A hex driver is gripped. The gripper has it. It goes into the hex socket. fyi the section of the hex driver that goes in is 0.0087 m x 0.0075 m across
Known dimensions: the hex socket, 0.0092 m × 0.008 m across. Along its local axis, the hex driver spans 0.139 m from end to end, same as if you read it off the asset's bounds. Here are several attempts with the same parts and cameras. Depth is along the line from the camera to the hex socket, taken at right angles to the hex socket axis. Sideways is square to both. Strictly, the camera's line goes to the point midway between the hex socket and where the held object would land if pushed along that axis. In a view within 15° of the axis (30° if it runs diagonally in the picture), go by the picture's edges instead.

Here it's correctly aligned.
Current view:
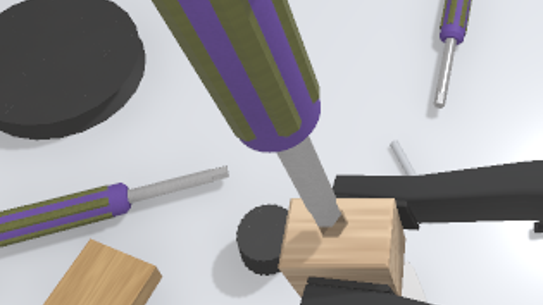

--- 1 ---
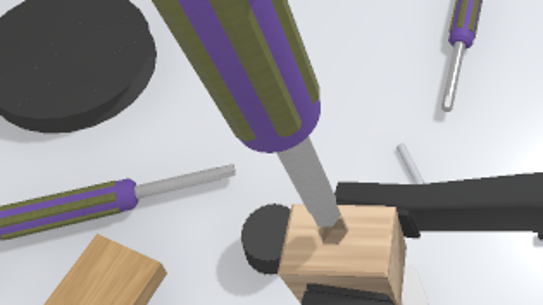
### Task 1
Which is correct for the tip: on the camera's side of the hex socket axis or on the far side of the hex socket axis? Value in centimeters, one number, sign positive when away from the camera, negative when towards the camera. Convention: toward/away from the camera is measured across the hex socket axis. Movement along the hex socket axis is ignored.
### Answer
0.14
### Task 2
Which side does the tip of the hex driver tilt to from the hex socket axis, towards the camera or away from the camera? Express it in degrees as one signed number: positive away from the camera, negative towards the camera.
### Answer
0
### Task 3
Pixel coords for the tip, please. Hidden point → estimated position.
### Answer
[327, 215]
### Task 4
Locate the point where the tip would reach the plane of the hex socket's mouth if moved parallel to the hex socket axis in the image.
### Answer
[332, 225]

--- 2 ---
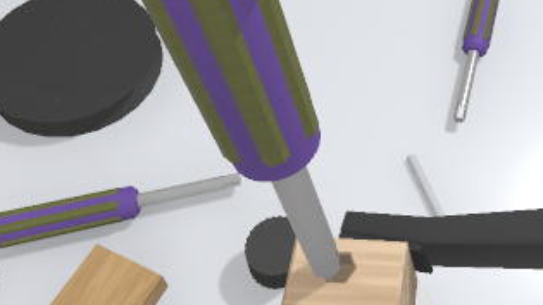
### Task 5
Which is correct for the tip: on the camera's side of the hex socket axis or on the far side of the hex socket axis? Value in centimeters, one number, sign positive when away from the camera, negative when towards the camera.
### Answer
0.20
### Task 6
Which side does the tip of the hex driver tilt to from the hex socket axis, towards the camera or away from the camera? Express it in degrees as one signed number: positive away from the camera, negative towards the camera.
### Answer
-7
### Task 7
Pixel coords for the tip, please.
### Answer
[327, 266]
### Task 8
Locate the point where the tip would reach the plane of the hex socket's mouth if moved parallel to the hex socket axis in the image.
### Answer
[327, 266]

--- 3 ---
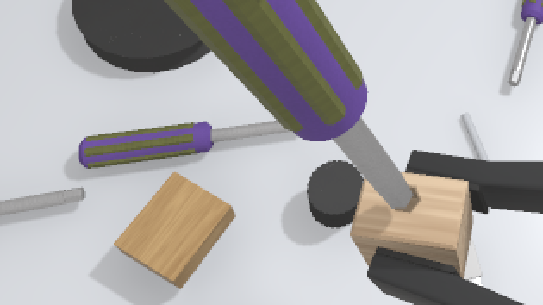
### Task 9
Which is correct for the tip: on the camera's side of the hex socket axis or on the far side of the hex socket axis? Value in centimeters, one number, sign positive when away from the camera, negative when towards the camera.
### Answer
-0.14
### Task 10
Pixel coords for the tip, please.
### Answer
[399, 196]
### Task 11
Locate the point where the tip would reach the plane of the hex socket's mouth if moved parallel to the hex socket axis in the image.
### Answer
[402, 203]

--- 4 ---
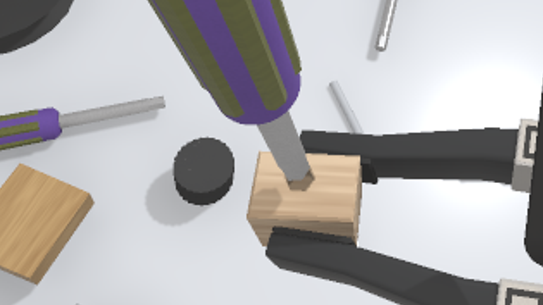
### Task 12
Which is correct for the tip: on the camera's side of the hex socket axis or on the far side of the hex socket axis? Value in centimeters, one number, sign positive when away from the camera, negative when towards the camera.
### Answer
0.00
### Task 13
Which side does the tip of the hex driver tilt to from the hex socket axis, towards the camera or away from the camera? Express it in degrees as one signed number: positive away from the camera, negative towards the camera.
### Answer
0
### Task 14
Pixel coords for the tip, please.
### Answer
[296, 168]
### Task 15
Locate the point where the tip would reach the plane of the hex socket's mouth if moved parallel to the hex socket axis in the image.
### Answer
[298, 178]

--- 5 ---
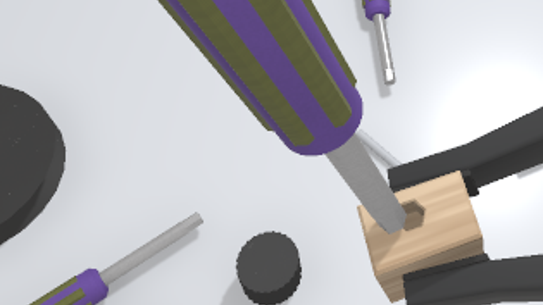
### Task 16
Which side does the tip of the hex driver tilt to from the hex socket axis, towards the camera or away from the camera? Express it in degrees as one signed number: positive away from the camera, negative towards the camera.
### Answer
-8
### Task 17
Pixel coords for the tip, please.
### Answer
[393, 220]
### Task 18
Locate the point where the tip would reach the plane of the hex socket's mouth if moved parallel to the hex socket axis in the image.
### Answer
[393, 221]

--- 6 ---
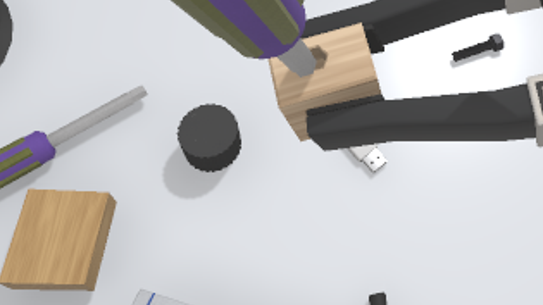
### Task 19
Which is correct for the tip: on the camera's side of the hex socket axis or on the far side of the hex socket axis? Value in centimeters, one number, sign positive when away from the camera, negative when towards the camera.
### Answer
-0.12
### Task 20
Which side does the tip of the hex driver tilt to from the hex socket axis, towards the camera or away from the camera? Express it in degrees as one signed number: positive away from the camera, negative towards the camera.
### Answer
12
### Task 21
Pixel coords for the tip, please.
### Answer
[304, 65]
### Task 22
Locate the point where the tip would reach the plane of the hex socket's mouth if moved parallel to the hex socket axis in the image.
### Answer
[304, 66]

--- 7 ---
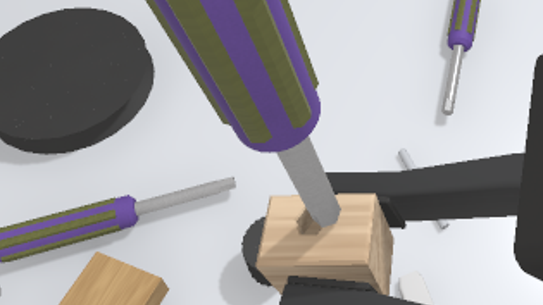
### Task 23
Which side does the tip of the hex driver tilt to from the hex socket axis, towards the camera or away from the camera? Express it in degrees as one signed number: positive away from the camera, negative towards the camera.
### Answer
3
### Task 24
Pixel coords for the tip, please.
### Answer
[327, 214]
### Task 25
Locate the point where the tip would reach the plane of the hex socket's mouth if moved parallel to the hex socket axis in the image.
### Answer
[328, 216]
